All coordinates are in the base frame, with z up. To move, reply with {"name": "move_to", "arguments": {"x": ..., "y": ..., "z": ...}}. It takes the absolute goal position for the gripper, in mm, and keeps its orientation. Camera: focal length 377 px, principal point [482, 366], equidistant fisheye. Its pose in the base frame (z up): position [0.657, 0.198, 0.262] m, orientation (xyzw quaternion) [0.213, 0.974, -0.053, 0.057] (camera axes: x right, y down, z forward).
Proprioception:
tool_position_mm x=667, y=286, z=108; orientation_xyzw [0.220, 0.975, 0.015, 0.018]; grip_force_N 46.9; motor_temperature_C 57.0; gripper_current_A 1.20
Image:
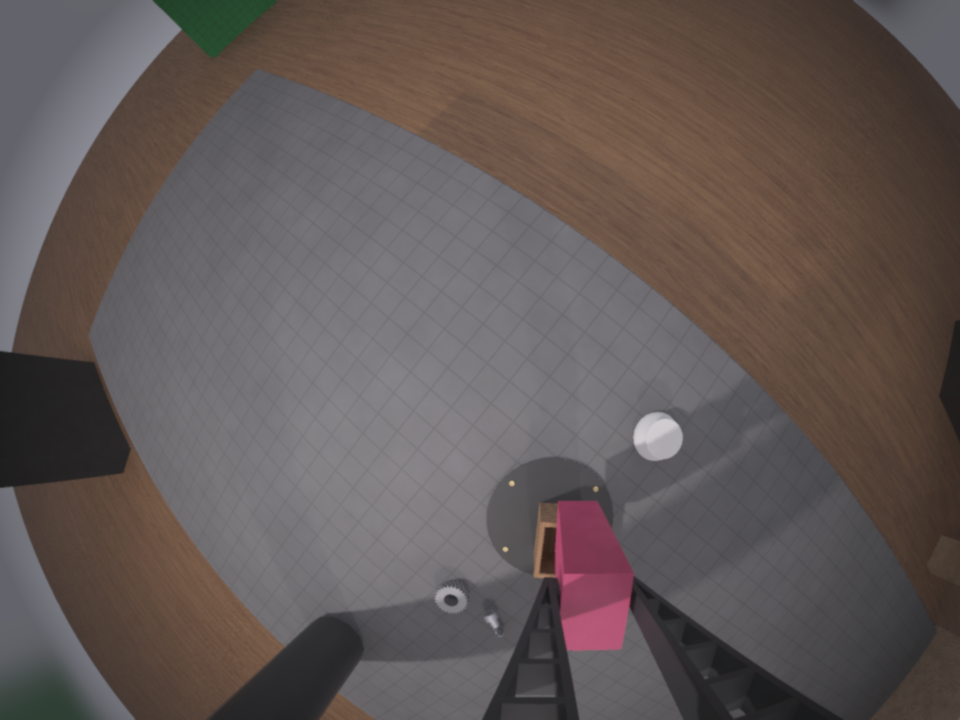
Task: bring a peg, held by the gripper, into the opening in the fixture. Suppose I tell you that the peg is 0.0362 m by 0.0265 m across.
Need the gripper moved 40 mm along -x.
{"name": "move_to", "arguments": {"x": 627, "y": 286, "z": 108}}
